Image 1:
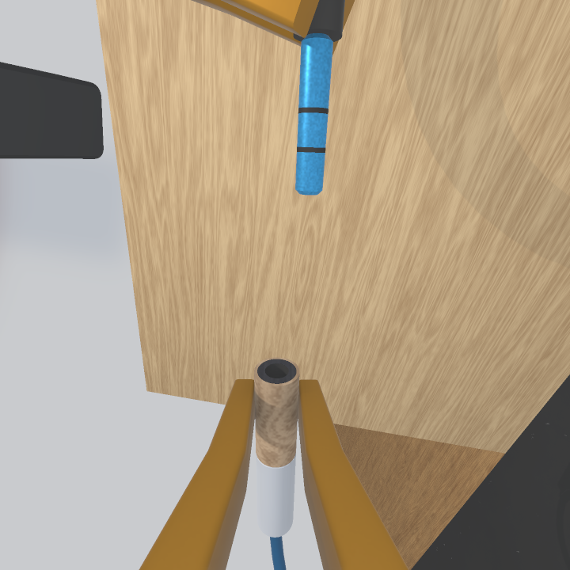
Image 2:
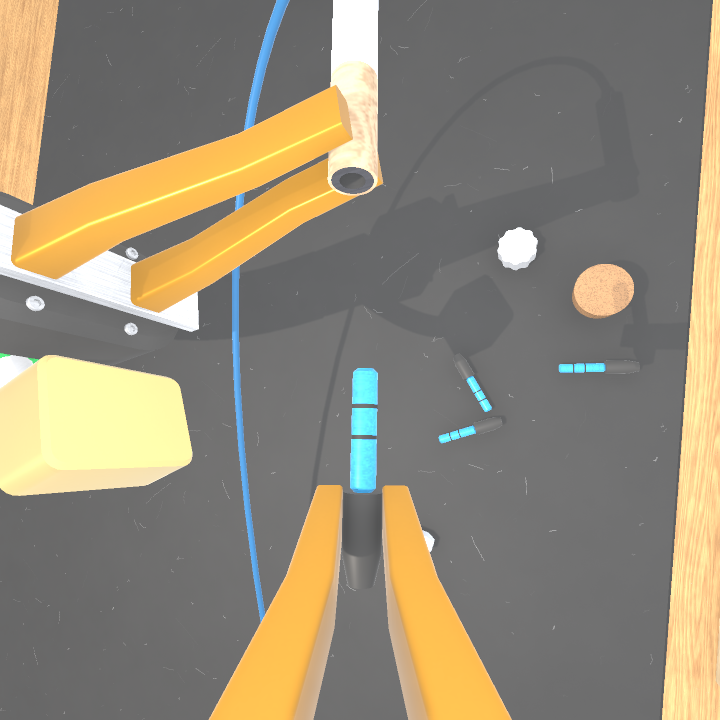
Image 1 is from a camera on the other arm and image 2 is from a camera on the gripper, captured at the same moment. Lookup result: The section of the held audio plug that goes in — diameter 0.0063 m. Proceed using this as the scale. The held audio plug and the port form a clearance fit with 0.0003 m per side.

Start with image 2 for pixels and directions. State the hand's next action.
Move the held audio plug 4.0 mm left and 5.7 mm closer to the camera. Then push it straight in.
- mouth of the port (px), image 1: [276, 370]
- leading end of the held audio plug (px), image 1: [308, 193]
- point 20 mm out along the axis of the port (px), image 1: [277, 308]
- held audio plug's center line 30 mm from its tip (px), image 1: [317, 36]
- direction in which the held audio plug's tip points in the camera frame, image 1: [-0.03, 0.92, 0.40]
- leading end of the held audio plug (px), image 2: [365, 369]
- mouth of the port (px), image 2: [352, 181]
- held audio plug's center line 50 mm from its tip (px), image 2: [360, 581]
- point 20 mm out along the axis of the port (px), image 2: [351, 251]
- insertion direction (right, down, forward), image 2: [0.01, -0.98, 0.20]
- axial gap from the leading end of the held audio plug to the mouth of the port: 49.4 mm
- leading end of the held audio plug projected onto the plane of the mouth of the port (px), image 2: [367, 194]
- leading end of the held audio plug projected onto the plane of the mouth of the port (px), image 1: [300, 368]

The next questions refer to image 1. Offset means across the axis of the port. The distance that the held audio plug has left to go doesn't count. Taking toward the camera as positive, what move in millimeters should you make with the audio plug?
1.4 mm

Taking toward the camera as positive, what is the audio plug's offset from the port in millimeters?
-1.4 mm
